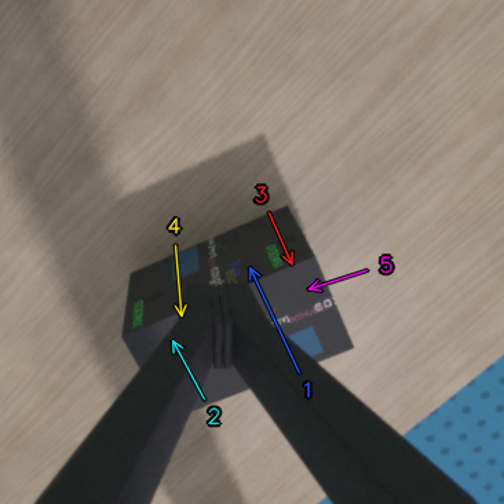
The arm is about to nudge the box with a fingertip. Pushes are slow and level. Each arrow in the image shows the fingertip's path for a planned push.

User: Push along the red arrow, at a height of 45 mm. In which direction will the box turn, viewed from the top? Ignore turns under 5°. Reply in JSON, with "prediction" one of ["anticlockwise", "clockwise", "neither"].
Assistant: {"prediction": "clockwise"}
